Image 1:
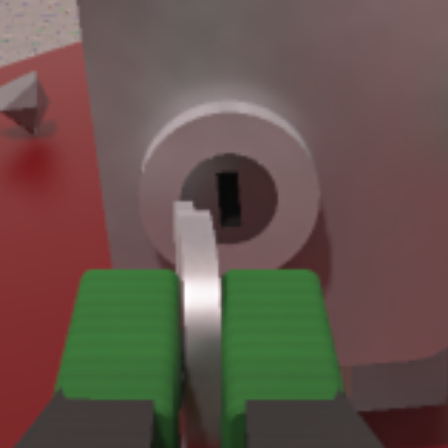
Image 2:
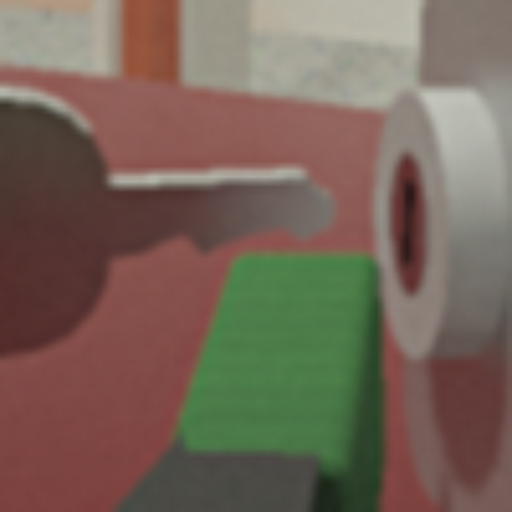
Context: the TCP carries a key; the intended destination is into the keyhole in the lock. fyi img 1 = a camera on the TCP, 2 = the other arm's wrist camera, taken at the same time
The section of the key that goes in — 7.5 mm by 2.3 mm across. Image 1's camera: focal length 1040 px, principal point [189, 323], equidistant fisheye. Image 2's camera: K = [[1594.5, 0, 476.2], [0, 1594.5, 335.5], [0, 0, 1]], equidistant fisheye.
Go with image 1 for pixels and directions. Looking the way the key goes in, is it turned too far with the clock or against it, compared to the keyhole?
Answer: With it
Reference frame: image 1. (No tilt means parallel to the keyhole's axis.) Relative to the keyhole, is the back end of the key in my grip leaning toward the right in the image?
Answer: Yes
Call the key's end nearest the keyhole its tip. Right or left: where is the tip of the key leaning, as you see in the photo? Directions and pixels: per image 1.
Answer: left
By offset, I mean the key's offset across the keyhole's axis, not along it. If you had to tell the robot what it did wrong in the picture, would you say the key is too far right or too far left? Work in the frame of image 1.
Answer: I'd say it's too far left.
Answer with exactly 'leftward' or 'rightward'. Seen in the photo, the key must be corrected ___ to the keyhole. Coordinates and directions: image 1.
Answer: rightward
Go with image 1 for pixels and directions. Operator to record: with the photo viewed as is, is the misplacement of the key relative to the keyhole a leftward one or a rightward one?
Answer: Leftward
